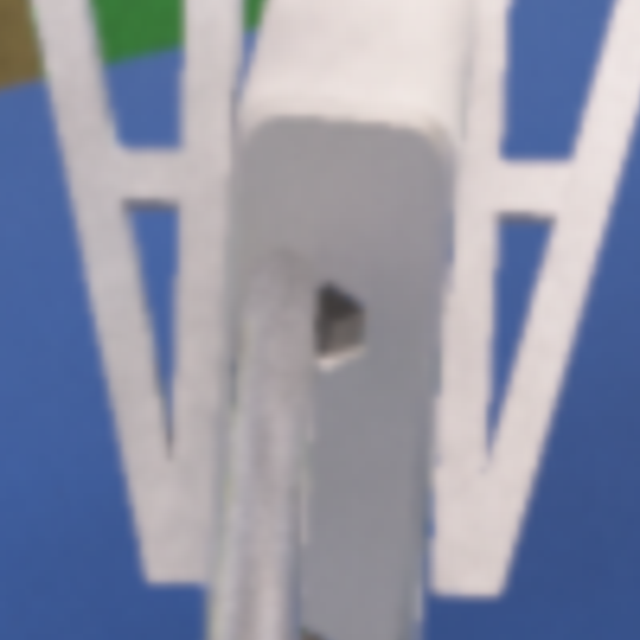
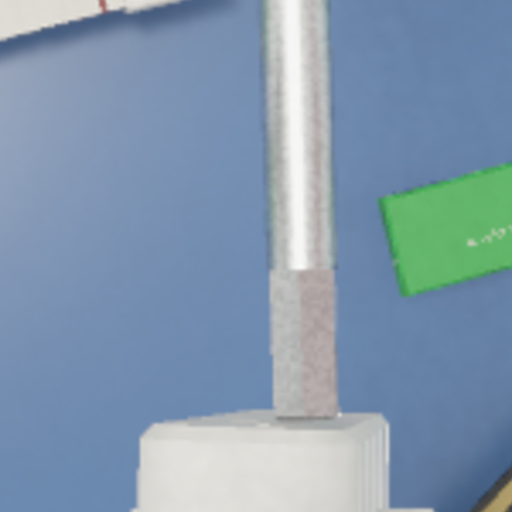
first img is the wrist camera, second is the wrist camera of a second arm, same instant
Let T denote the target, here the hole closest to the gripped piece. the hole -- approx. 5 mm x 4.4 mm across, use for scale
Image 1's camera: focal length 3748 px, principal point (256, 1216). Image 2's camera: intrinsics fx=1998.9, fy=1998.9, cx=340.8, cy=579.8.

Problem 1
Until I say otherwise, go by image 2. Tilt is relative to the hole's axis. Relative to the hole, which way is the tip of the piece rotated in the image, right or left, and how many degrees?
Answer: Right, 4 degrees

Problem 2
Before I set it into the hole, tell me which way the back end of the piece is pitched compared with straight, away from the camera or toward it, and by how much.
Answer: Toward the camera by 2°

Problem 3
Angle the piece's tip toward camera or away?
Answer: toward

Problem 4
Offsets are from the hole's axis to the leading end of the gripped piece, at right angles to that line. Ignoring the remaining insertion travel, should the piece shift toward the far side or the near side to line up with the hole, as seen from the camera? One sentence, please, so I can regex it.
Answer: It should shift toward the far side.

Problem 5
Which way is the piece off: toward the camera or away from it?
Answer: Toward the camera, 3 mm.
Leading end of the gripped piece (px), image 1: (283, 280)
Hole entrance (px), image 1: (328, 326)
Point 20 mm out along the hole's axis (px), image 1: (299, 475)
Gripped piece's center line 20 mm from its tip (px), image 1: (272, 414)
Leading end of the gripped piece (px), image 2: (306, 419)
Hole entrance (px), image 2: (266, 423)
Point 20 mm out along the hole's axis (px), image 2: (275, 130)
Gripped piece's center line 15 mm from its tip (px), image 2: (300, 193)
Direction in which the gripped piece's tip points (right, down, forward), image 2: [0.03, 0.99, 0.14]
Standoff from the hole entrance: 0 mm
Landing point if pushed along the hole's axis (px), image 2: (306, 425)
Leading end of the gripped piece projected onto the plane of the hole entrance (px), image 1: (284, 277)

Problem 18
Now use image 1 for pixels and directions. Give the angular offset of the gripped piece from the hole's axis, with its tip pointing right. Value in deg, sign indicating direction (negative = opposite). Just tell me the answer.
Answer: -3

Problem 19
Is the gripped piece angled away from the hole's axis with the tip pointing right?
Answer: No

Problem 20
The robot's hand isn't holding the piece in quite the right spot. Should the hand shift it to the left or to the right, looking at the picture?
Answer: It should shift it to the right.

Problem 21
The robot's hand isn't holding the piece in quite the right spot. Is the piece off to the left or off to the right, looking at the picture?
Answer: It's off to the left.
